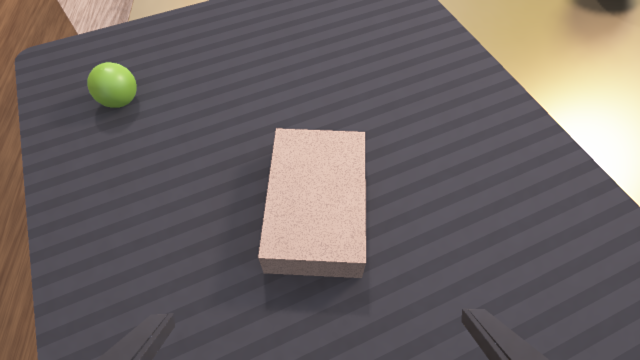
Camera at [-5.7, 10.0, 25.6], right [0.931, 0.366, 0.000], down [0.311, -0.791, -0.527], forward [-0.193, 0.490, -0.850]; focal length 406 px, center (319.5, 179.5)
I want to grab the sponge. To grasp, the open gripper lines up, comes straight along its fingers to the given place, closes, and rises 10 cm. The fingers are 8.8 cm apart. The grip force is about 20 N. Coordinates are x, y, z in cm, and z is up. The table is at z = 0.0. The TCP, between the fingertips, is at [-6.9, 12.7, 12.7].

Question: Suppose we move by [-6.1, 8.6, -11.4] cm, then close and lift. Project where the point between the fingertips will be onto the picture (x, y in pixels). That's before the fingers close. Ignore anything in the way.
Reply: [282, 201]

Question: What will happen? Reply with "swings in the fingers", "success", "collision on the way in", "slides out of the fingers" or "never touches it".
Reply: collision on the way in
